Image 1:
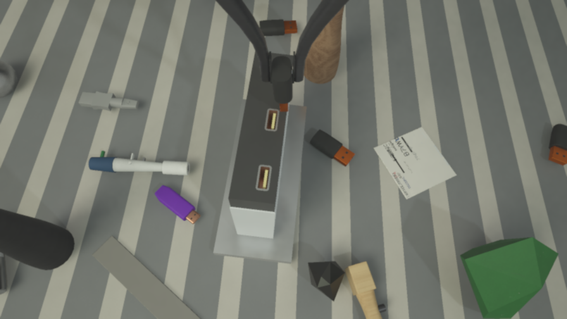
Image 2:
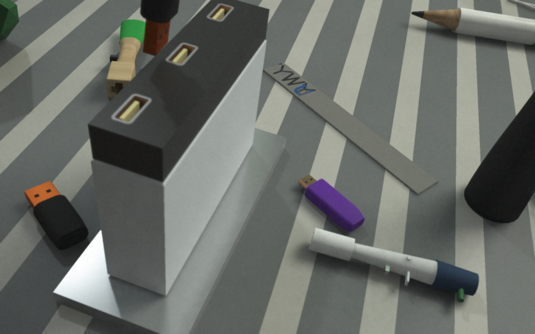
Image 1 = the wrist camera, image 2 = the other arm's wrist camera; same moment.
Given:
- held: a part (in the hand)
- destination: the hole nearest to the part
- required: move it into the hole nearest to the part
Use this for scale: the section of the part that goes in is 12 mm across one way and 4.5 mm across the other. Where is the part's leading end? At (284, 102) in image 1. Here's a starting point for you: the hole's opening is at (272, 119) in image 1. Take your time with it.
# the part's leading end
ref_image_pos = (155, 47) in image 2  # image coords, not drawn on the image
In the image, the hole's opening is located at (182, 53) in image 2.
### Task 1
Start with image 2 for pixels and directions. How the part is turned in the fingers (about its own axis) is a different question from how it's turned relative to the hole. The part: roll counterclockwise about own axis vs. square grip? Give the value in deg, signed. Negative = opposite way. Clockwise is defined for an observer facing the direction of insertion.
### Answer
0
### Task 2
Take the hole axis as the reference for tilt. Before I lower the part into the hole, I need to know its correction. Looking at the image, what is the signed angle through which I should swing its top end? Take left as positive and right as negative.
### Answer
7°
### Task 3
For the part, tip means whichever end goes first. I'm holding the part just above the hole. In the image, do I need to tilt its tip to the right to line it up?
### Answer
Yes
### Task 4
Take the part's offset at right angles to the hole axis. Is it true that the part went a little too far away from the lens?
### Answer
No
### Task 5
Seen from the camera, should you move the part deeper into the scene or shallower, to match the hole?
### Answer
Deeper
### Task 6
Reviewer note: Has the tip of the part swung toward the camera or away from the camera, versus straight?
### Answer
The tip has swung 5° toward the camera.
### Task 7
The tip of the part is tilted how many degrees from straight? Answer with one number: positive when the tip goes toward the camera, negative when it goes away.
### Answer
+5°
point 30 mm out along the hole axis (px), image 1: (273, 87)
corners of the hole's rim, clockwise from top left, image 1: (269, 109), (277, 110), (275, 129), (266, 128)
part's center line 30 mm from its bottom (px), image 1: (281, 73)
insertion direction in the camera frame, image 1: [-0.04, 0.41, 0.91]
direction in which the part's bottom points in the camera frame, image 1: [0.05, 0.30, 0.95]
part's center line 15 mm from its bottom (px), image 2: (160, 5)
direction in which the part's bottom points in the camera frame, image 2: [-0.23, 0.77, 0.60]
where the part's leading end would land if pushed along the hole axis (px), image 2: (155, 61)
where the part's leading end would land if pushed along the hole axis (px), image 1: (283, 107)
